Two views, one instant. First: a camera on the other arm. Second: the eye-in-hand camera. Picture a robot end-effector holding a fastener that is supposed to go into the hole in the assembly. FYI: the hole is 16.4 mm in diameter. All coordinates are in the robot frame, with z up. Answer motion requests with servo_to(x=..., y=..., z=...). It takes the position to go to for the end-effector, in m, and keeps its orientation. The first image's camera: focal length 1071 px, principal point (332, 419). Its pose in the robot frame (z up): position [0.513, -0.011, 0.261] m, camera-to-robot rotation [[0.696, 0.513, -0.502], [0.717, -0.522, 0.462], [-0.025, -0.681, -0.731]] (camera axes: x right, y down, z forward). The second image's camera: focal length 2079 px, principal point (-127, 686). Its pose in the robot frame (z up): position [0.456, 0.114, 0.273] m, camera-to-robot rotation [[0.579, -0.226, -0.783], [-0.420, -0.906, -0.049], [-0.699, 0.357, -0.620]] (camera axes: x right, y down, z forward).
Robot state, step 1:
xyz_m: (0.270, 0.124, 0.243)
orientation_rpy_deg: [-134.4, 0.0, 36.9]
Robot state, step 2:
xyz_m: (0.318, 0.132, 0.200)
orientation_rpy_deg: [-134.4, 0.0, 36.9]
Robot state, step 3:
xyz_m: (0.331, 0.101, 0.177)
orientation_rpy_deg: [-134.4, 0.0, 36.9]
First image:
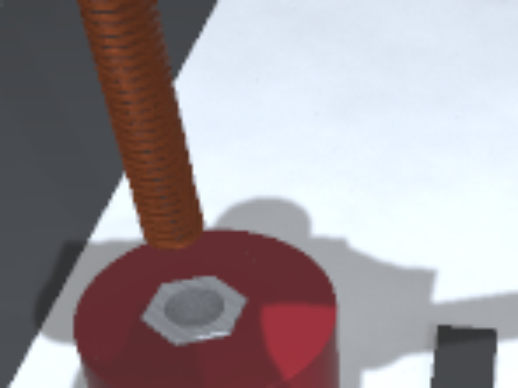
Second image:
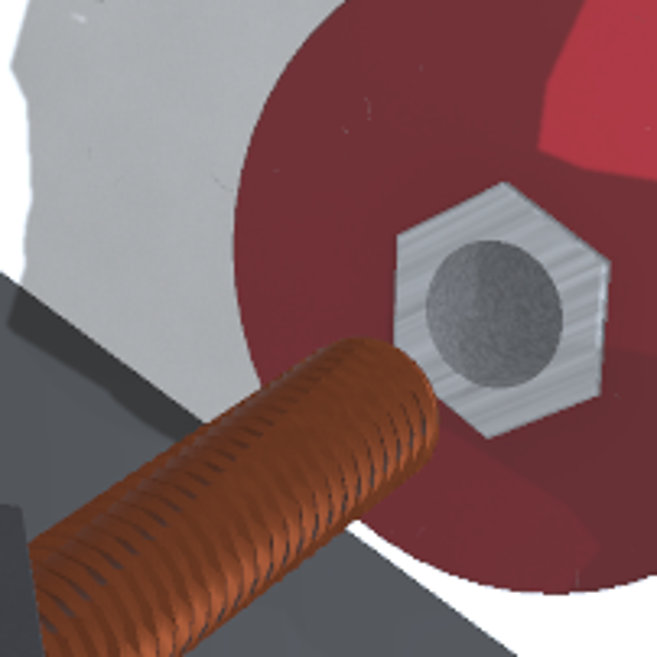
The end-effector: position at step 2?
(0.318, 0.132, 0.200)
